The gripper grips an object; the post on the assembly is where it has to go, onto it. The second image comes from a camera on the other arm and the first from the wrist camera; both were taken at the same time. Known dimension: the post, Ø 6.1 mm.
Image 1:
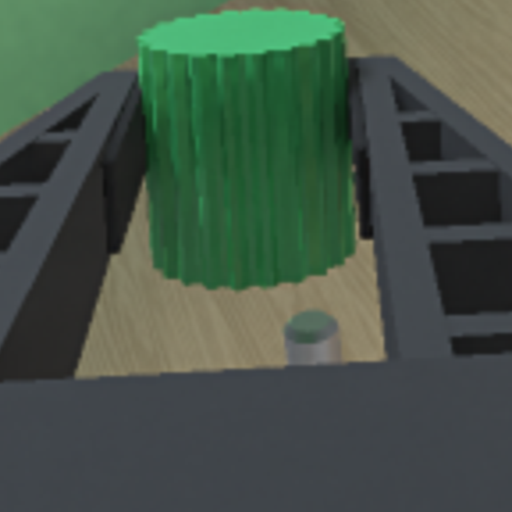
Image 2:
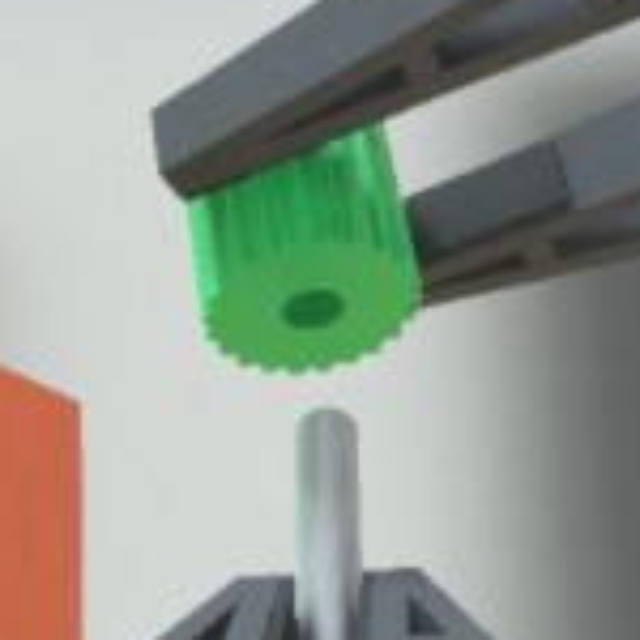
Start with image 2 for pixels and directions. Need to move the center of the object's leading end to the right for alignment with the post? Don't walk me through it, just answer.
Yes
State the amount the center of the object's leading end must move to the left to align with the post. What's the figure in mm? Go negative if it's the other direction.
-1.1
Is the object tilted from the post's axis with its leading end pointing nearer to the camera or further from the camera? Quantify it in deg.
Nearer, 7 degrees
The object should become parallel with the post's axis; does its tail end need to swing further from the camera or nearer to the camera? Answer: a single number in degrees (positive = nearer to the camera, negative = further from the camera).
+7
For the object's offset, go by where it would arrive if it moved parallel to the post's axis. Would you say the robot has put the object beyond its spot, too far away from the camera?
No
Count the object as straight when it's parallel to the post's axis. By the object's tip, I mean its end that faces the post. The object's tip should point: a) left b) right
a
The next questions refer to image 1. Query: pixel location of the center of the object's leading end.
(254, 251)
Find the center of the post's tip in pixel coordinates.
(310, 320)
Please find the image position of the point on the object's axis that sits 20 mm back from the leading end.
(243, 67)
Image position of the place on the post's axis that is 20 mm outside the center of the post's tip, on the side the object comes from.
(290, 152)
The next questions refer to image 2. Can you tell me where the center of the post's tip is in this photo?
(326, 417)
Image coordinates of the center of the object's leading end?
(313, 309)
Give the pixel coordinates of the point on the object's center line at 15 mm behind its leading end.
(292, 196)
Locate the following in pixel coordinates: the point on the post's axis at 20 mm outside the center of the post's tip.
(322, 247)
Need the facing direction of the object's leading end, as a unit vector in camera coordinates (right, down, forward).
[0.18, 0.77, -0.61]
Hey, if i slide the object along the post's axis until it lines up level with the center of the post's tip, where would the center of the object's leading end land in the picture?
(314, 394)
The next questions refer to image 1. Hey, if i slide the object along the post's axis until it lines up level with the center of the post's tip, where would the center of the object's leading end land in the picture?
(264, 330)
